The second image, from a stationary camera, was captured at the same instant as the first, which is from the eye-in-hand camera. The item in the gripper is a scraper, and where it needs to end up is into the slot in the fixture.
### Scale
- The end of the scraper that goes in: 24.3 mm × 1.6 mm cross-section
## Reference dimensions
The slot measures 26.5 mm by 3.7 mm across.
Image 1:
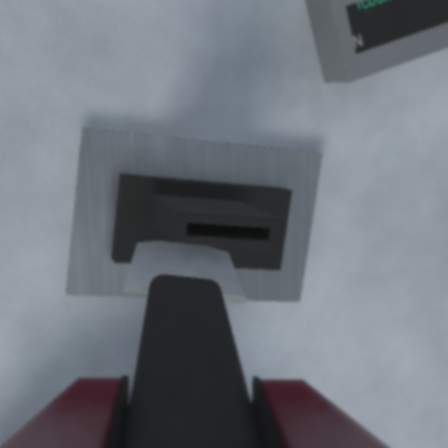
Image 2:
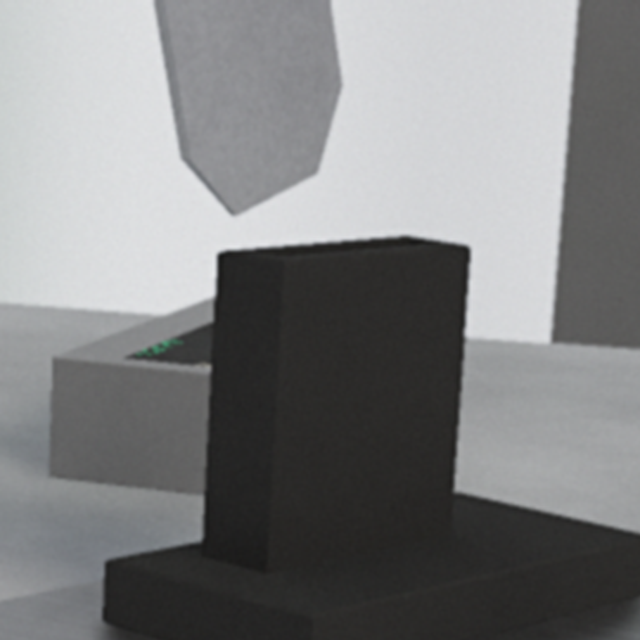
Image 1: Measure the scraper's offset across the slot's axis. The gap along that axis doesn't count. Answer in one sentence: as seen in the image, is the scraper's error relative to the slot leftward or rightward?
Its error is leftward.
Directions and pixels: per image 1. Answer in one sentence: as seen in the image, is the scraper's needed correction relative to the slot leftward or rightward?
Its needed correction is rightward.
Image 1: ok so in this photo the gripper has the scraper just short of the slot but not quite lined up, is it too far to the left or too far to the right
too far to the left
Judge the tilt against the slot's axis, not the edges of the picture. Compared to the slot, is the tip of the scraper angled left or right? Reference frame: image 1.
Right.
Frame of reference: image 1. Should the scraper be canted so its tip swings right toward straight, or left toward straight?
Left
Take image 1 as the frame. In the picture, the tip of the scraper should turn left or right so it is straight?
left
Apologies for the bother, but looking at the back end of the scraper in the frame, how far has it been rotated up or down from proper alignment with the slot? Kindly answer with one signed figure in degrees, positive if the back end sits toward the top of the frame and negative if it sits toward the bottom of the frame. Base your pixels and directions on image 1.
+3°
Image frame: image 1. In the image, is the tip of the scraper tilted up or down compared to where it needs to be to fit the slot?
down
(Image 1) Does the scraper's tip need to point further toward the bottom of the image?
No
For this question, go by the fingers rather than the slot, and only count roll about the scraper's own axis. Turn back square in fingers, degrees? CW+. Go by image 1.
-6°
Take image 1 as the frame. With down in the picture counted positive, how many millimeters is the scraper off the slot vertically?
1.3 mm
